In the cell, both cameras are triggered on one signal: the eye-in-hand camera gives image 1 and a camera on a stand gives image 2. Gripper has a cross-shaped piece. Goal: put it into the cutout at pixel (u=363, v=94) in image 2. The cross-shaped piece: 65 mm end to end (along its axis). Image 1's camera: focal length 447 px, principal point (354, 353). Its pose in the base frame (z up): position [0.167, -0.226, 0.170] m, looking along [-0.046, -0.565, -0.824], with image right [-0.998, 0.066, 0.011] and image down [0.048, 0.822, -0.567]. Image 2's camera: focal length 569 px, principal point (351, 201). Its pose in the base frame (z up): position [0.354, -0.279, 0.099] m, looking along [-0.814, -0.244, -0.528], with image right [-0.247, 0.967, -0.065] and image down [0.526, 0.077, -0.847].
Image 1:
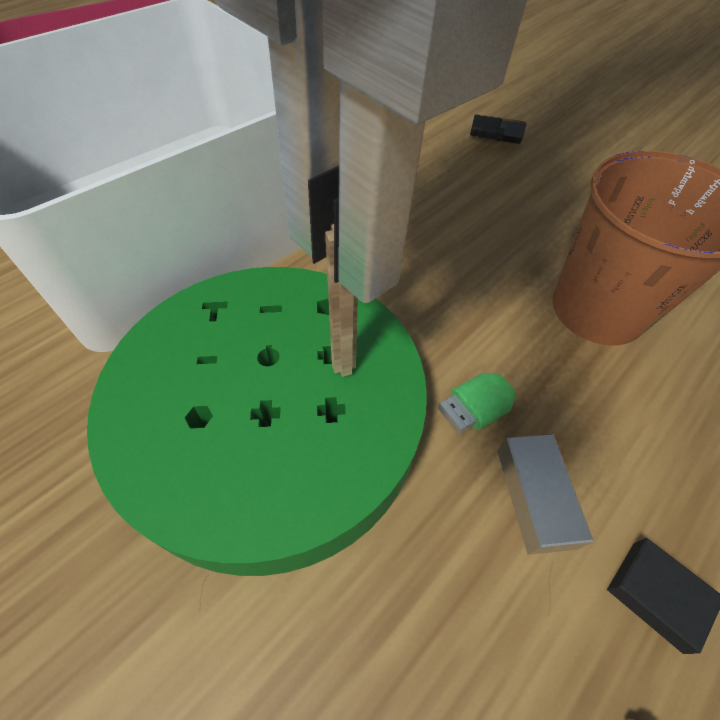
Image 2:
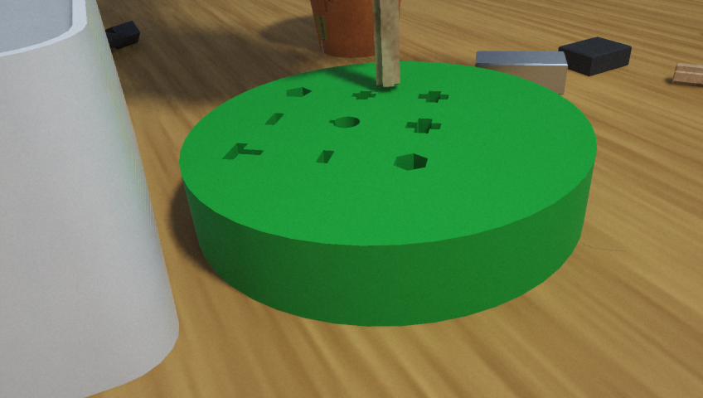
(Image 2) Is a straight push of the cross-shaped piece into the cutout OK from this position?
No. Turn the cross-shaped piece 14° clockwise, as seen from its rear end. Shift the cross-shaped piece 9 mm left and 4 mm toward the camera. Then guide it straight in.
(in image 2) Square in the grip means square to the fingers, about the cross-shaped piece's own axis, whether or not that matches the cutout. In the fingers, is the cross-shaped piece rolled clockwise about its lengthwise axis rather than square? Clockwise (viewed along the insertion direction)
yes
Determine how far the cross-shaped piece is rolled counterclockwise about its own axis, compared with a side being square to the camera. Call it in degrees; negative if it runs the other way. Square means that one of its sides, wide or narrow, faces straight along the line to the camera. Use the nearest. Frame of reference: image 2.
2
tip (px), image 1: (343, 367)
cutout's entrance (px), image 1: (328, 354)
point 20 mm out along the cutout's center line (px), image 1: (327, 322)
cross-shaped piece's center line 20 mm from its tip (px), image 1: (343, 335)
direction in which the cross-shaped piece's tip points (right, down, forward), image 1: [-0.01, 0.57, 0.82]
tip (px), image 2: (388, 83)
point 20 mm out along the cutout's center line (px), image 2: (360, 38)
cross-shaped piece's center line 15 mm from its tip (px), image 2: (386, 41)
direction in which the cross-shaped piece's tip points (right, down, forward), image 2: [0.06, 0.85, 0.53]
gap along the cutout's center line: 2 mm
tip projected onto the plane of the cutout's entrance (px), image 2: (388, 89)
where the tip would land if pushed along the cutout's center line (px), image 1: (343, 370)
